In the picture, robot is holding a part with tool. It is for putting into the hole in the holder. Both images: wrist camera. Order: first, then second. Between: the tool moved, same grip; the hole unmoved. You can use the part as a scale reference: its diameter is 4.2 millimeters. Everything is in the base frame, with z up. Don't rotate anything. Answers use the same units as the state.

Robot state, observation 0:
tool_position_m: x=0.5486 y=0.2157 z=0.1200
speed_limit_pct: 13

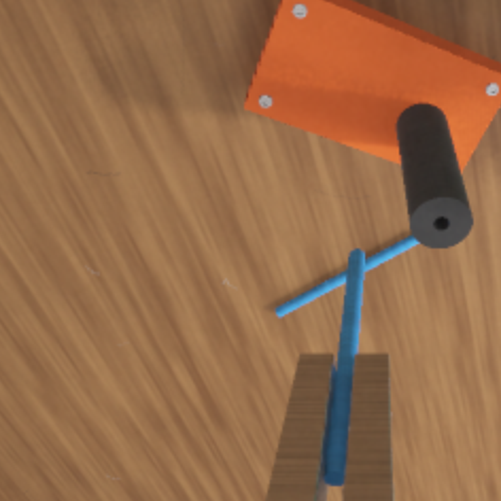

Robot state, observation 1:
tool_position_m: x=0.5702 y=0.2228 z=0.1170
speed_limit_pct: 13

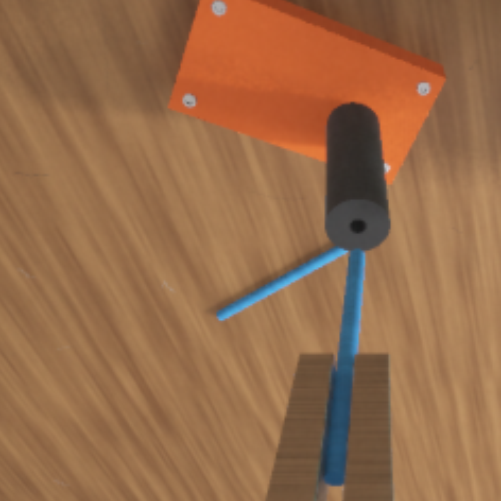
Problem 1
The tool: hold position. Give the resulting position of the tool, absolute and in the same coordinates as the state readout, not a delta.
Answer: x=0.5702 y=0.2228 z=0.1170

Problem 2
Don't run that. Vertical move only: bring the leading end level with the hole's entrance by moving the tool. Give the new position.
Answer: x=0.5702 y=0.2228 z=0.1085

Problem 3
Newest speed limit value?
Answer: 13%
